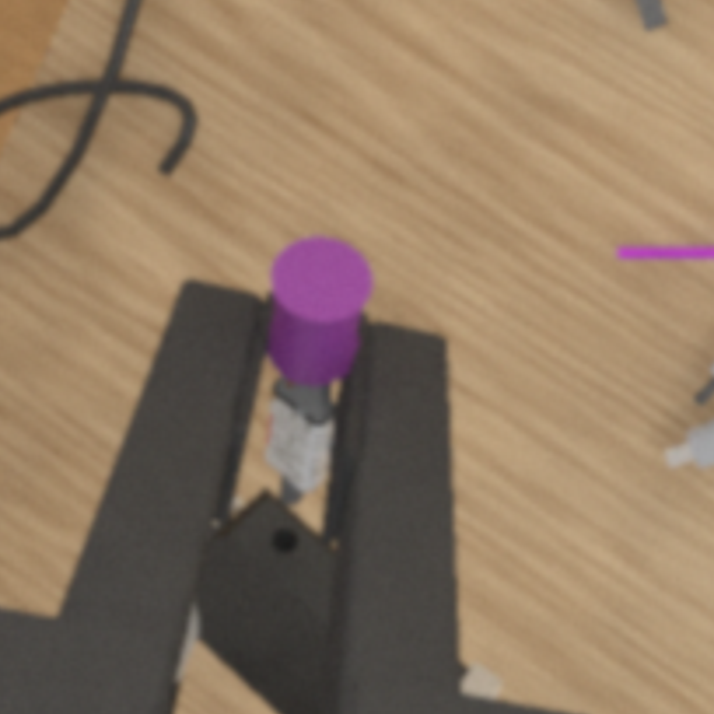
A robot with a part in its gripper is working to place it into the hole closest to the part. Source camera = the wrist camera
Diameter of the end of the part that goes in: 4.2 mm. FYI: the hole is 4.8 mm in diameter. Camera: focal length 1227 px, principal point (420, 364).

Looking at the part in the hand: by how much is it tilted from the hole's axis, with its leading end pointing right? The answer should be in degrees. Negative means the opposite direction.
4

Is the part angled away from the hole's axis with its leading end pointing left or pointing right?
right

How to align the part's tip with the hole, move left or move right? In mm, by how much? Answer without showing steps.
1.4 mm right

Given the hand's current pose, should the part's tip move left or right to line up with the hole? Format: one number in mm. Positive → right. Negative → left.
1.4
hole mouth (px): (285, 540)
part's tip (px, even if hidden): (290, 496)
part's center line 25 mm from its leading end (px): (301, 424)
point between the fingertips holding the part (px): (308, 344)
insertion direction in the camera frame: [-0.22, 0.49, 0.84]
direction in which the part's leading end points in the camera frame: [-0.15, 0.50, 0.85]
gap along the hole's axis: 18.2 mm
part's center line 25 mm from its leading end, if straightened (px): (313, 426)
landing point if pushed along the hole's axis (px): (277, 538)
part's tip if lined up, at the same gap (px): (299, 498)
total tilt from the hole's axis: 4 degrees
